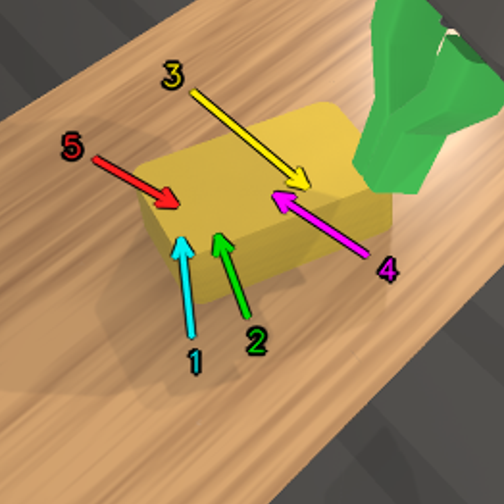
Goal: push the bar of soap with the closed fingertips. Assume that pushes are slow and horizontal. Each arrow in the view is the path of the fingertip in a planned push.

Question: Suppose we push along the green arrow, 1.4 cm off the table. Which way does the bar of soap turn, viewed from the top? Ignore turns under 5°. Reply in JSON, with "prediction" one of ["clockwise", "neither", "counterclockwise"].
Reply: {"prediction": "clockwise"}
